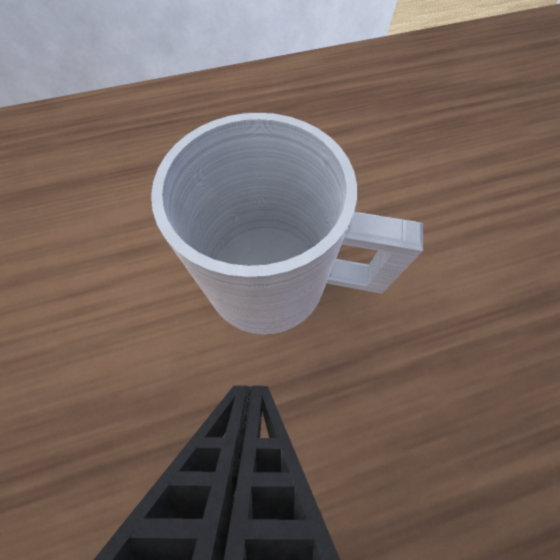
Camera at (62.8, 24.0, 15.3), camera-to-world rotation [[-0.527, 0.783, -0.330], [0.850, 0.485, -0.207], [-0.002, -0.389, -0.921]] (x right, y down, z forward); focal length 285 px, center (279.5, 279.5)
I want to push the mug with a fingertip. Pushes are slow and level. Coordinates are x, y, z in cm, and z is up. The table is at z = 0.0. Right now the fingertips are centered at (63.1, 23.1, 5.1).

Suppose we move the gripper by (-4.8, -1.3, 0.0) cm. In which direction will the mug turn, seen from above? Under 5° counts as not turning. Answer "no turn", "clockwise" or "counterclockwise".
counterclockwise
